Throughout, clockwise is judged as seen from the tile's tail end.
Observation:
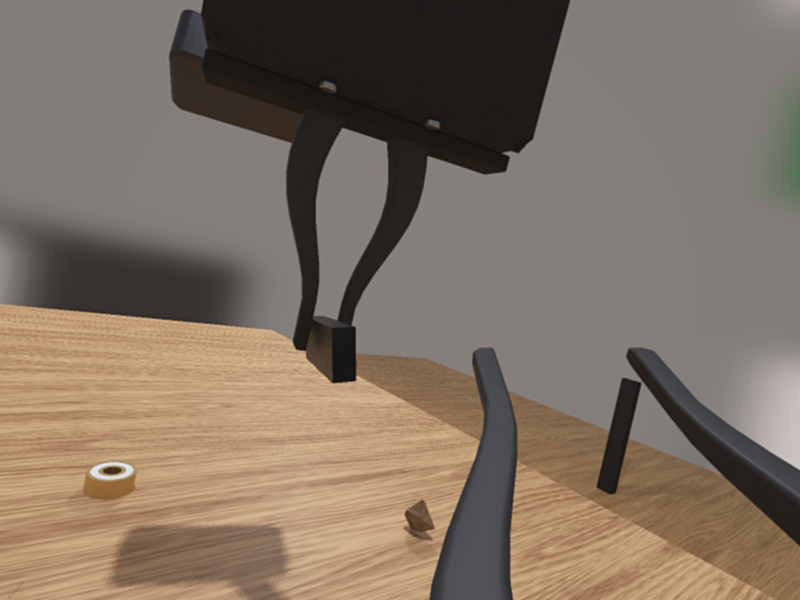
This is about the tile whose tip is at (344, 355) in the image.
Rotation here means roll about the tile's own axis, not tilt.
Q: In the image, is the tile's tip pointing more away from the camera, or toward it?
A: Toward

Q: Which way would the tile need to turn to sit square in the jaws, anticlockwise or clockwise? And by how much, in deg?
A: Anticlockwise, 11°
